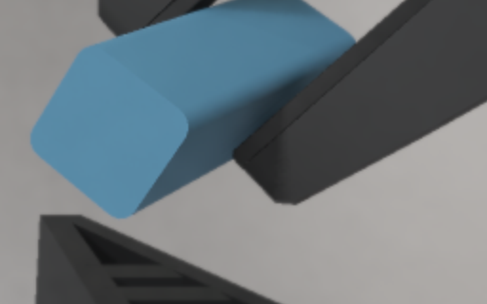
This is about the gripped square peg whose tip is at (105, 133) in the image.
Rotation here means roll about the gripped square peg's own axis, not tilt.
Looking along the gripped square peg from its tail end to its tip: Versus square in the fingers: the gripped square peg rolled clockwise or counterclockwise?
Clockwise
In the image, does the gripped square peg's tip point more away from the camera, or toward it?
Toward
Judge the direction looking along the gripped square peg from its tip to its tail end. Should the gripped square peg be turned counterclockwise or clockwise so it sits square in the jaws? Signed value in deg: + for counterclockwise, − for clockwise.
-9
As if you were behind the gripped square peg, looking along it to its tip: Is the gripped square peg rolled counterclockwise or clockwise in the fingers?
Clockwise
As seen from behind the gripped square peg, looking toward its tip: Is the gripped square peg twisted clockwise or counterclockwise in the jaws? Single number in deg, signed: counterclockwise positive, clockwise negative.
-9
